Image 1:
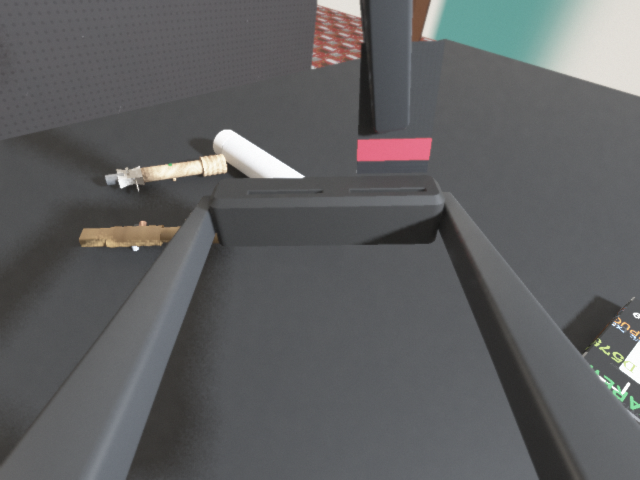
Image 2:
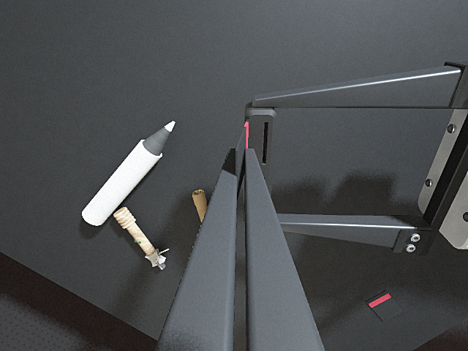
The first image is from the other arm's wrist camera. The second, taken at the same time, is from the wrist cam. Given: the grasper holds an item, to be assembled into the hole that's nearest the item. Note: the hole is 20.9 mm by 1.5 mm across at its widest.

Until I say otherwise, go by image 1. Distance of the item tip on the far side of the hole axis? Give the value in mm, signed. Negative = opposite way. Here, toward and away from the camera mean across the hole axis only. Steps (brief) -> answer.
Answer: Image 1: tip at (391, 172), hole at (387, 190)
Image 2: tip at (247, 140), hole at (265, 144)
Let g be the gap along the axis, d the offset away from image 1's camera, and s the offset to the right in image 1
s ≈ 0.5 mm
In image 1 it looks 5.2 mm out along the axis: 0.85 g + 0.53 d = 5.2
In image 2 it looks -7.5 mm across the axis (right is positive): -0.91 d + 0.41 s = -7.5
Solving: g = 0.8 mm, d = 8.5 mm
Answer: 8.5

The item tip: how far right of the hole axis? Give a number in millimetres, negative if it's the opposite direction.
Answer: 0.5

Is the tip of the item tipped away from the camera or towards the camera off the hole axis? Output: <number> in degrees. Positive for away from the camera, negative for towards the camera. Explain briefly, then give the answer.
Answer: If it were straight, the item would be seen about 60° from end-on
It's seen about 68° from end-on
Its tail end leans 68 - 60 = 8° away from the camera, so its tip points towards the camera
Answer: -8

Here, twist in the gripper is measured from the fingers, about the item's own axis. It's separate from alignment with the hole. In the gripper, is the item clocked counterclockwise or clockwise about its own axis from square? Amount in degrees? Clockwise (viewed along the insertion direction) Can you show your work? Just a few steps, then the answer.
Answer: Across its tip, its midline runs from (356, 173) to (426, 171)
Square in the fingers, that would run from (356, 173) to (426, 171)
So it's rolled about 0°
Answer: 0 degrees

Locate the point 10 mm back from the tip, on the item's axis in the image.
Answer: (394, 138)

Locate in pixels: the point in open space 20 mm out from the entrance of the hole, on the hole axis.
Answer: (395, 120)

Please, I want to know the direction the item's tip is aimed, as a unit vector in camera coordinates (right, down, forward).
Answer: [0.02, 0.84, 0.54]

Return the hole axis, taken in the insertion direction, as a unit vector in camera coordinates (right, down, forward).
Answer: [0.02, 0.76, 0.65]

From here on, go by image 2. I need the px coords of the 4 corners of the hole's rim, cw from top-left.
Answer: (264, 122), (267, 122), (265, 164), (262, 164)

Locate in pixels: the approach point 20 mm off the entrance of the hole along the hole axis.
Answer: (268, 163)

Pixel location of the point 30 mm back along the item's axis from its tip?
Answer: (238, 171)

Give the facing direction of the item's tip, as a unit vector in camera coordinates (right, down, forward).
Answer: [0.16, -0.49, 0.86]

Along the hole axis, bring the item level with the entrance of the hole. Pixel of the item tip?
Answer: (247, 139)

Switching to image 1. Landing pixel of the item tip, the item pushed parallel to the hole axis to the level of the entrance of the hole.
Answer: (391, 174)
